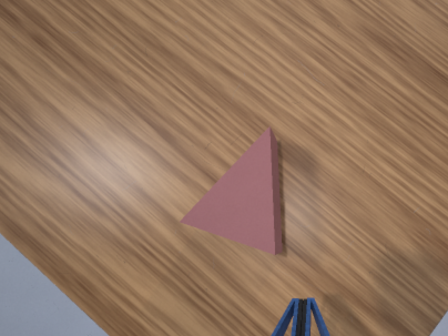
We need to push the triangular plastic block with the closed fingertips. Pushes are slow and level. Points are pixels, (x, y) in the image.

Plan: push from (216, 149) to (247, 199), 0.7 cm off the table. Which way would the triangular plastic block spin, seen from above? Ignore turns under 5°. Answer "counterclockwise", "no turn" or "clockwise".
no turn
